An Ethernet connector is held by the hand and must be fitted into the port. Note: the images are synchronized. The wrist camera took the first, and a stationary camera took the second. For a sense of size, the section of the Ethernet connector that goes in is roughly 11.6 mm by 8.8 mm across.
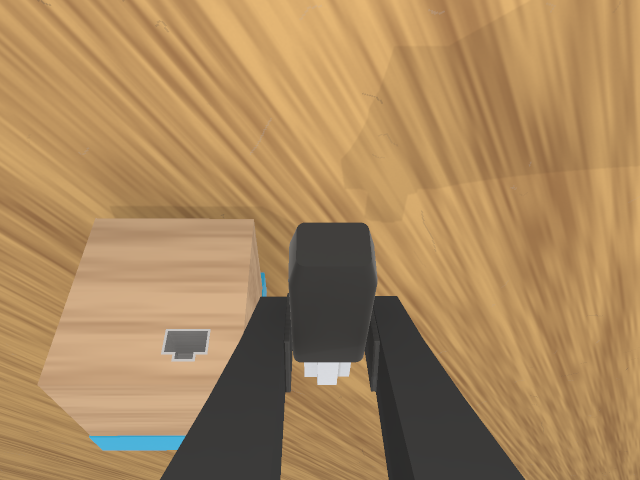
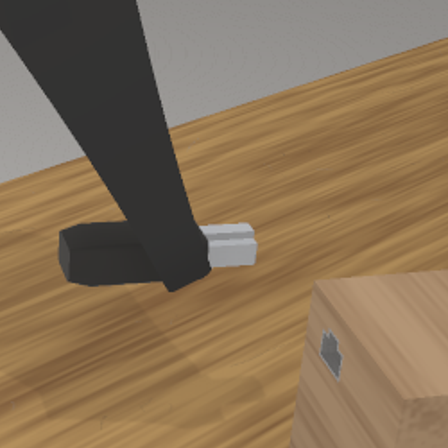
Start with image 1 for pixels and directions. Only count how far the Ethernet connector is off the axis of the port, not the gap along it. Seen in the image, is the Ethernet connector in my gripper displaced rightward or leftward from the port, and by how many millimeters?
Rightward, 36.6 mm
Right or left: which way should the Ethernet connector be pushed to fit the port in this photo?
It should be pushed to the left.
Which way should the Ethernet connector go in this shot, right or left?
It should go left.
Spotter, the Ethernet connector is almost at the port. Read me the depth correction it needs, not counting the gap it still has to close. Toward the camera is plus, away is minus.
-21.0 mm
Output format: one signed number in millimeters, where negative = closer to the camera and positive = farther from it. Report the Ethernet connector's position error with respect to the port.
-21.0
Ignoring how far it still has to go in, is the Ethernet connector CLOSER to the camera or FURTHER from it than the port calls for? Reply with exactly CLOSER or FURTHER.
CLOSER
